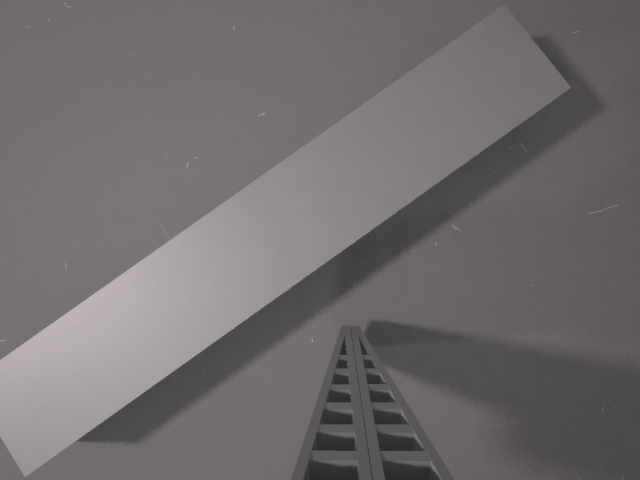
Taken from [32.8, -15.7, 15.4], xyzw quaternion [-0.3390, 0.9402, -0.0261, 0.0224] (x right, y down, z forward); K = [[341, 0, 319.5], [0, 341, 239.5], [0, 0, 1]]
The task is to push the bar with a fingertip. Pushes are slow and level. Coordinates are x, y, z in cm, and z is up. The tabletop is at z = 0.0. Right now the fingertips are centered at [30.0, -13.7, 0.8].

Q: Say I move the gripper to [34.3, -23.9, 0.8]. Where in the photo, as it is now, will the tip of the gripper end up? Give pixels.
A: [421, 98]

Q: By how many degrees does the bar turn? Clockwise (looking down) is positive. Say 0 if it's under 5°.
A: -15

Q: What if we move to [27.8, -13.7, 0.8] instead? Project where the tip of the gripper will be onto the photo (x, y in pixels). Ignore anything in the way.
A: [390, 375]
